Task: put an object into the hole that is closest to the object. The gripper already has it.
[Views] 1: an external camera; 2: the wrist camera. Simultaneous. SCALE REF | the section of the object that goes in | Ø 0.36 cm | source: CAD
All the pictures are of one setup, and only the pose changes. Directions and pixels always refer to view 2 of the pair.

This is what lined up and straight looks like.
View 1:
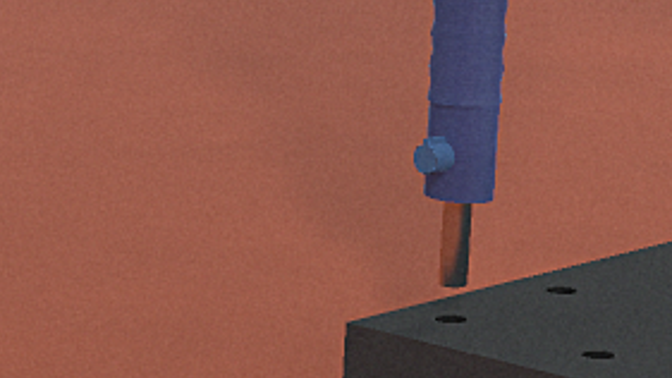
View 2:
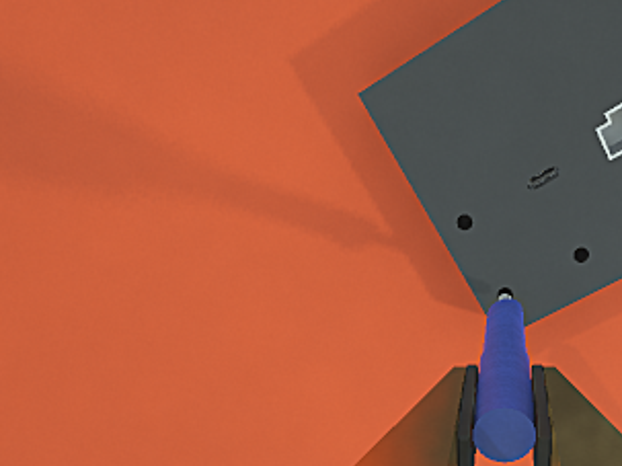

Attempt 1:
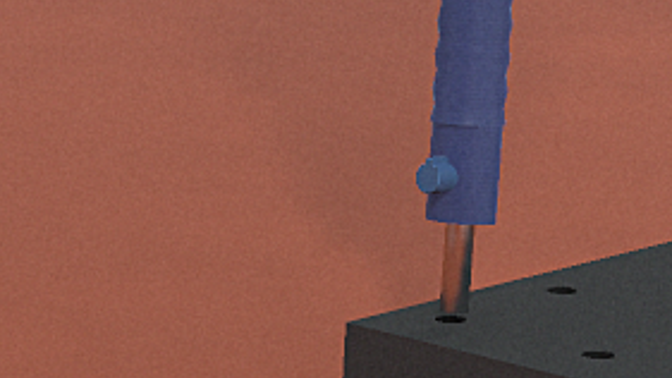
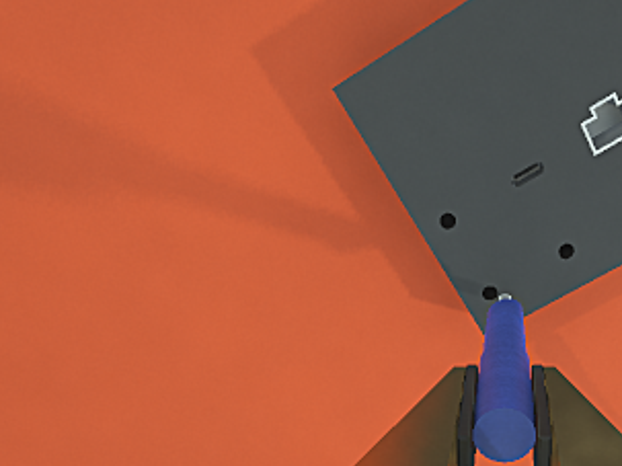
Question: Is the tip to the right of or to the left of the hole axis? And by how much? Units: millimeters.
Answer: right, 3.5 mm

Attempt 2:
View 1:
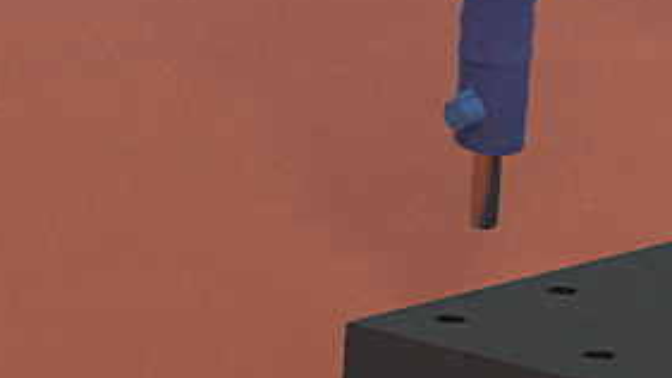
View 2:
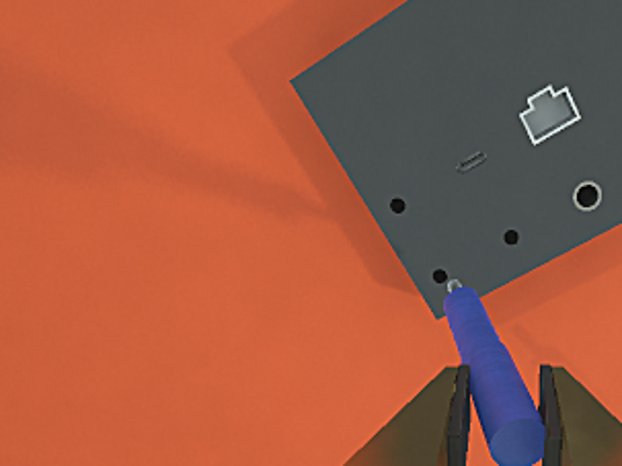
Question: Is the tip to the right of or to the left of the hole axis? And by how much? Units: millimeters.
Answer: right, 4.4 mm
